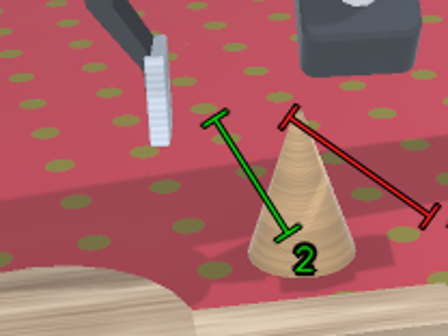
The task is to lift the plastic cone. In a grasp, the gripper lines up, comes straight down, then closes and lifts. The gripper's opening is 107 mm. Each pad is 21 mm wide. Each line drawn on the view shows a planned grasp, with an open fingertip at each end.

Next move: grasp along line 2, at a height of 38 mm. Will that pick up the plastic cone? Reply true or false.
false
